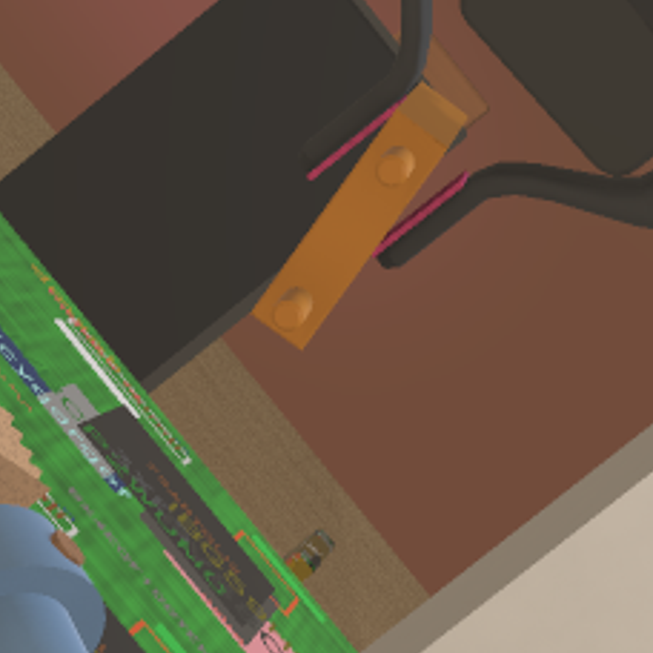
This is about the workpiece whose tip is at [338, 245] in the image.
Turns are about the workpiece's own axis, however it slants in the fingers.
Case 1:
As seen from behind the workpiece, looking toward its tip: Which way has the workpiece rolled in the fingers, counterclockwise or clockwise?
clockwise
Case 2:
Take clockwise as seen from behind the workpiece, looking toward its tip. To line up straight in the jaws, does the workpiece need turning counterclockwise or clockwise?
counterclockwise
